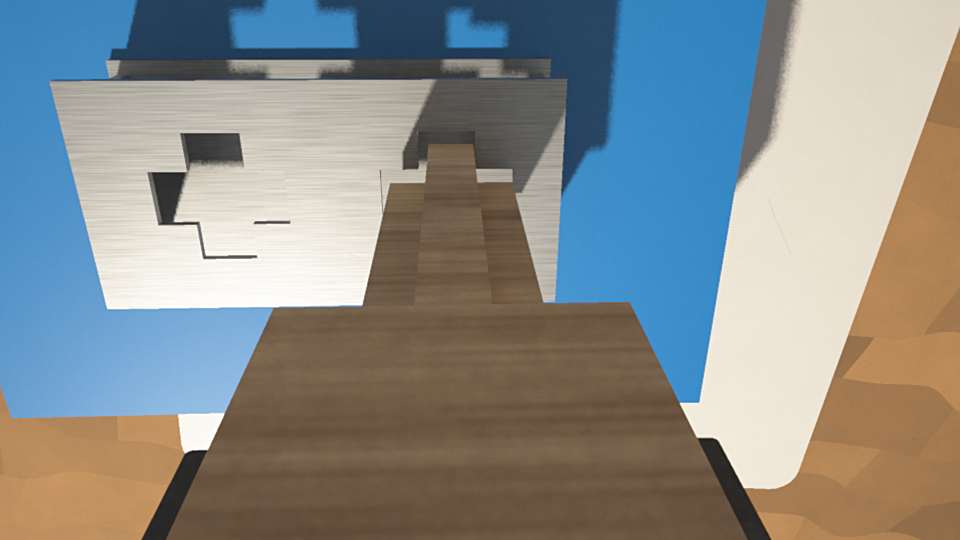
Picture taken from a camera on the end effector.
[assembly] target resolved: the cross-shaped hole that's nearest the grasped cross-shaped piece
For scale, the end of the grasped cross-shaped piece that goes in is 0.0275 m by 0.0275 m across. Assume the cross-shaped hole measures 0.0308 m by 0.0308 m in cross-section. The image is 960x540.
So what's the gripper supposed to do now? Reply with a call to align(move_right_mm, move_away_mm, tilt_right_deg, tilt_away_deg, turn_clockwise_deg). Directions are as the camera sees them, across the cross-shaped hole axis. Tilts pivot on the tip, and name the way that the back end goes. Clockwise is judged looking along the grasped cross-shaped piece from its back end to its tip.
align(-1.0, 0.0, 0, 0, 0)
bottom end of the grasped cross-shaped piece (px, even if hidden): (451, 201)
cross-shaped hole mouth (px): (447, 196)
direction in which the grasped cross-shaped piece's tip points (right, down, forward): [-0.04, -0.43, 0.90]
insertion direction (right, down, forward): [-0.04, -0.43, 0.90]
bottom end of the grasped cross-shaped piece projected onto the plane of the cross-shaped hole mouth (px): (451, 195)
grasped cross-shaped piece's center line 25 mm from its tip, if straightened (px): (452, 244)
